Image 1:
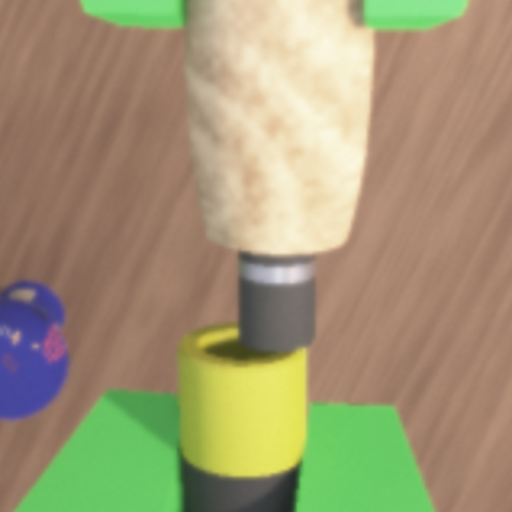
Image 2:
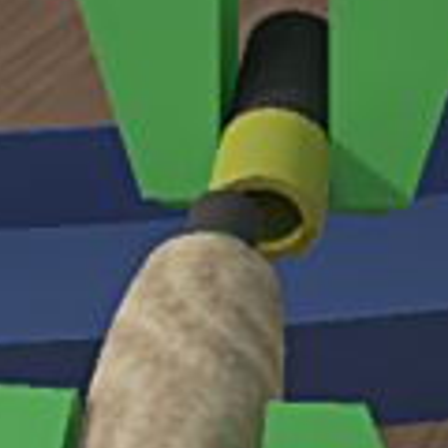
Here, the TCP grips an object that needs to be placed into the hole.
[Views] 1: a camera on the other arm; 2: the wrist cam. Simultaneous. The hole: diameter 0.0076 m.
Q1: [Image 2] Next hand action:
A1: Swing the object's back end 4° nearer to the camera, pivoting on its tip. Move the object 3.6 mm to the right and 0.7 mm further from the camera. Then slide it straight in.
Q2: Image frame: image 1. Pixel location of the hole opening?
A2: [241, 343]
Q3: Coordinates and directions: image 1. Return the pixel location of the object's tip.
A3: [276, 340]
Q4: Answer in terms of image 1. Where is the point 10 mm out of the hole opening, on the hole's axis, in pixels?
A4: [239, 239]
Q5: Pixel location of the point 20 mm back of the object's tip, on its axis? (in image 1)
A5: [278, 120]
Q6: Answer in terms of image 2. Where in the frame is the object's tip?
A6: [226, 212]
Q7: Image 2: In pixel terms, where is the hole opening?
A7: [263, 219]
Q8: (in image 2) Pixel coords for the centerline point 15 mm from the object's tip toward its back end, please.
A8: [203, 323]
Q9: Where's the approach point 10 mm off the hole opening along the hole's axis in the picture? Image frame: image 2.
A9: [250, 285]
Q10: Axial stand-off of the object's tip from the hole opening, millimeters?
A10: 1.2 mm
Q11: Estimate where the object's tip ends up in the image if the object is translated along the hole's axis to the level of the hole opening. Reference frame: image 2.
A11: [228, 205]
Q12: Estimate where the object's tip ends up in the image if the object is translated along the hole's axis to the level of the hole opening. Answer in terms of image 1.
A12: [276, 351]
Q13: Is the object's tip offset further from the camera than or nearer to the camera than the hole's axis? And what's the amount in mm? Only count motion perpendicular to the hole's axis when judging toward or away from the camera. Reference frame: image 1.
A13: Nearer, 1.9 mm
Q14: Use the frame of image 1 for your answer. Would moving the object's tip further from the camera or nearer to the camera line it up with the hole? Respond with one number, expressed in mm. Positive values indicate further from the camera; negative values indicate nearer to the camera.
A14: +1.9
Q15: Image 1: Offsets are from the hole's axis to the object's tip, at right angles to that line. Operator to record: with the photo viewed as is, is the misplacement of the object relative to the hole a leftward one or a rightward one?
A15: Rightward
